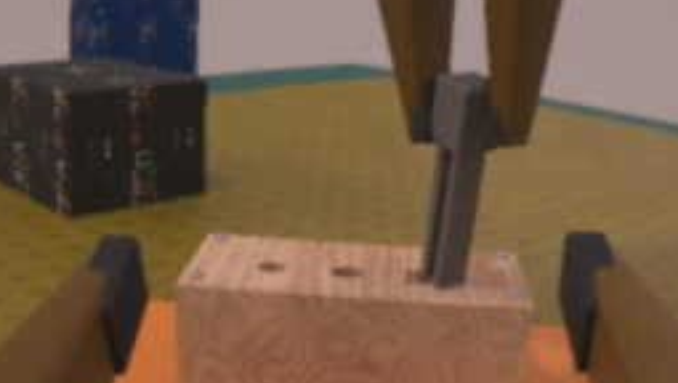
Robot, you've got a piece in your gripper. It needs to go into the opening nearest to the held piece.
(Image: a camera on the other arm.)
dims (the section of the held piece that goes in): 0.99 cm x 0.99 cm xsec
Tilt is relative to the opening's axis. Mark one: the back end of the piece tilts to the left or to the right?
right
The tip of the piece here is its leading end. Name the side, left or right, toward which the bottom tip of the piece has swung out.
left
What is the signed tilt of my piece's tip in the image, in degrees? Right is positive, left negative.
-4°
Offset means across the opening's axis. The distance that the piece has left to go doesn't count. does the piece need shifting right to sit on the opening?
no
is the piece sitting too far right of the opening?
yes
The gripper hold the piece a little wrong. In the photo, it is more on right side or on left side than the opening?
Right side
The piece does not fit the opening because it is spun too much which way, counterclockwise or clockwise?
counterclockwise
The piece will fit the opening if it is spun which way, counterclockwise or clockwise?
clockwise
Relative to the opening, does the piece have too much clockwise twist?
No.
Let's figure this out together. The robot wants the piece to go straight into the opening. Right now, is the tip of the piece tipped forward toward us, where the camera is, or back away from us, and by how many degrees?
Back away from us, 9 degrees.
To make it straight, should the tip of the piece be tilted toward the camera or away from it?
The tip should be tilted 9° toward the camera.
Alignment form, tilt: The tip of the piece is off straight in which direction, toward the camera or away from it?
The tip is off straight by 9° away from the camera.
